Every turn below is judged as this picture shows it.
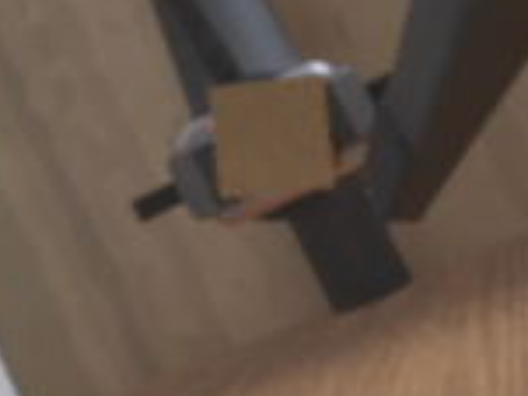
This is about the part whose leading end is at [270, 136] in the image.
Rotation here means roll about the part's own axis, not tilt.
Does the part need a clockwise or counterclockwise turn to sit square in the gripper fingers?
counterclockwise
